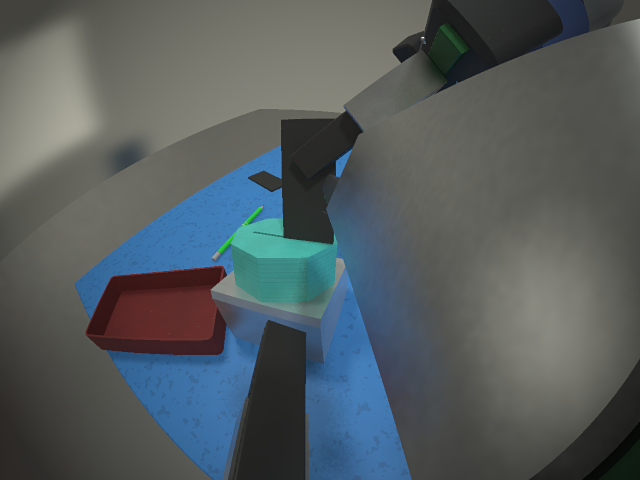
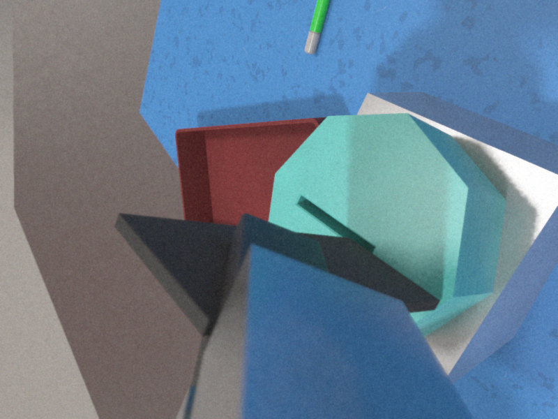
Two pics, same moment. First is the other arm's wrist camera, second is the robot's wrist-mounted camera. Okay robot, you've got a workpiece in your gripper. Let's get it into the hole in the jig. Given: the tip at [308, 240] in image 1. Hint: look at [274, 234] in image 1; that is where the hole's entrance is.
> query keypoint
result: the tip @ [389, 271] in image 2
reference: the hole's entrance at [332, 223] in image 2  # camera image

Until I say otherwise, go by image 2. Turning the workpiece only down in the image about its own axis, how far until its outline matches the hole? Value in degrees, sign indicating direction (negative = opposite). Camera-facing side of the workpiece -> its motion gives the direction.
1.4
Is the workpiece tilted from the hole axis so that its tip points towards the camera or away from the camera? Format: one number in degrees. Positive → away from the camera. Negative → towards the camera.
-1.1
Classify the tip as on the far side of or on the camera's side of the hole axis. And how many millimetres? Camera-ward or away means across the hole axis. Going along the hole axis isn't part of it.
camera's side, 24.9 mm
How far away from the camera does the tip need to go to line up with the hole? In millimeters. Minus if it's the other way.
24.9
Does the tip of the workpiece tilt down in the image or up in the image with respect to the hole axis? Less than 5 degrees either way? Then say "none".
none
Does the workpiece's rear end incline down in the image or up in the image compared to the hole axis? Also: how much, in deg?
up, 1.0 degrees
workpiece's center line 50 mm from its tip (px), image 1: [308, 175]
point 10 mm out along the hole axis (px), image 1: [274, 223]
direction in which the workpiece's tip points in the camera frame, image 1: [-0.01, 0.92, 0.38]
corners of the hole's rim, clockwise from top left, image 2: [300, 194], [374, 247], [369, 256], [296, 203]
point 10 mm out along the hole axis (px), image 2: [316, 221]
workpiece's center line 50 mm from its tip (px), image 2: [290, 269]
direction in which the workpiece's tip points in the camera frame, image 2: [0.69, 0.11, 0.72]
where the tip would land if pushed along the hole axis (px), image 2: [390, 271]
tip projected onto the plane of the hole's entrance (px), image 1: [308, 241]
